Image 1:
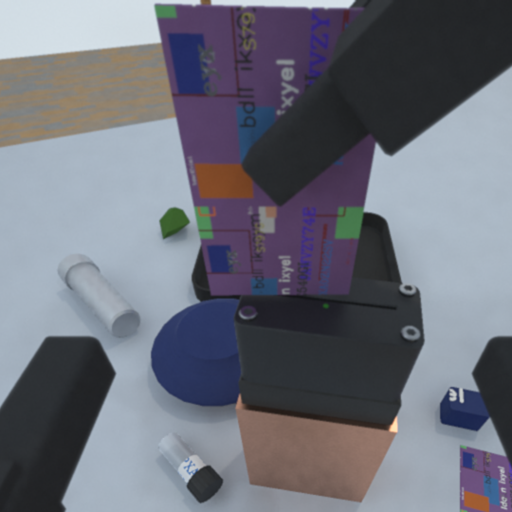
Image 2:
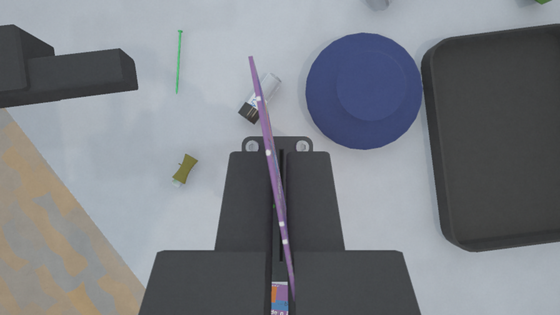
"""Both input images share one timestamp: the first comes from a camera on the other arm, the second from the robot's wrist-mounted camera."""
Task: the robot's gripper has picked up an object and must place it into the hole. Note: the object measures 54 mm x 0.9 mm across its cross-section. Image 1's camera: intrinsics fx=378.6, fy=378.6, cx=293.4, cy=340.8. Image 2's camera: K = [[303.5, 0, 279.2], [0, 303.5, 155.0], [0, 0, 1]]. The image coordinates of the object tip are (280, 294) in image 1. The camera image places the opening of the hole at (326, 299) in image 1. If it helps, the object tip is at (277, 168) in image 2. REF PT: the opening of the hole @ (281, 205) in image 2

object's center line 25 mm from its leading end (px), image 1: (280, 240)
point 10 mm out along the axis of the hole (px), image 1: (329, 279)
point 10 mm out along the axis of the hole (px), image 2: (281, 209)
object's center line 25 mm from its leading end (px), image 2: (277, 171)
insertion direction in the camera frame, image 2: [0.00, -0.01, 1.00]
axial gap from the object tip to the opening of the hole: 1.2 mm
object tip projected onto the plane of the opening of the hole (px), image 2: (277, 168)
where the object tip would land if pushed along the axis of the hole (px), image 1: (280, 296)
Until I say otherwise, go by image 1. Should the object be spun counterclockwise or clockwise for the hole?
Clockwise
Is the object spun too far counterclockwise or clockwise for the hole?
Counterclockwise
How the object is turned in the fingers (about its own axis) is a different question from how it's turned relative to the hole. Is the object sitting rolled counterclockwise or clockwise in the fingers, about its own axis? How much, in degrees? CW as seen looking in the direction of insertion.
10.5° counterclockwise
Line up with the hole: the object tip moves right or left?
right
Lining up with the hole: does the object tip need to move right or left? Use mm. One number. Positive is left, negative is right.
-18.4
